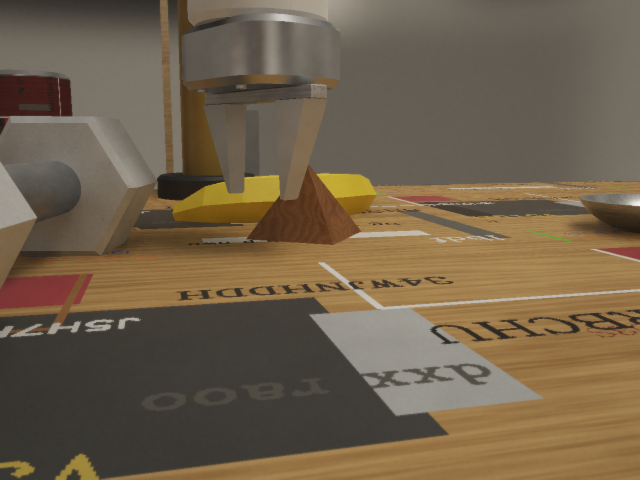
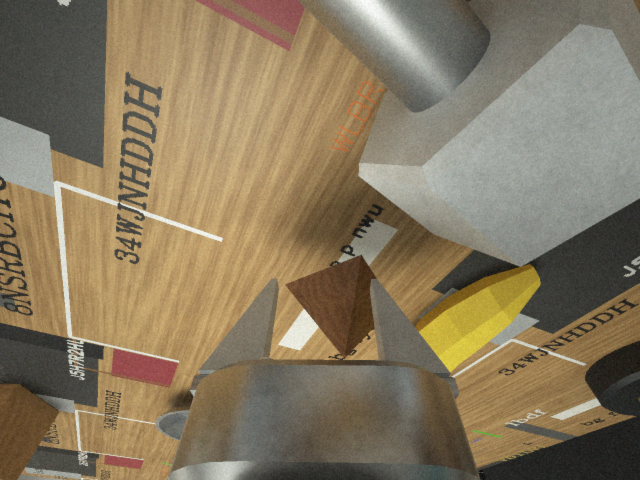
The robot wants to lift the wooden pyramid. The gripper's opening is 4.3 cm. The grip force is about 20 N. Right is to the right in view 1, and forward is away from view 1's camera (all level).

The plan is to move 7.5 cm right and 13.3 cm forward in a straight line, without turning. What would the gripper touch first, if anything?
The banana
